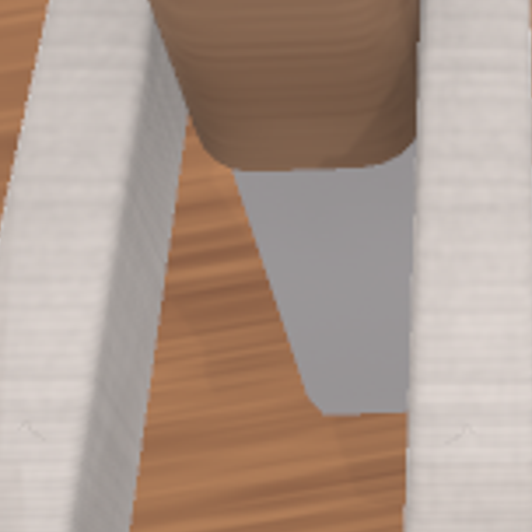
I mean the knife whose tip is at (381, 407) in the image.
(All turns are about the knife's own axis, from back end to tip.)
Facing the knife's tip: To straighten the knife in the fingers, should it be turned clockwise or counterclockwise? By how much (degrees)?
counterclockwise, 2°
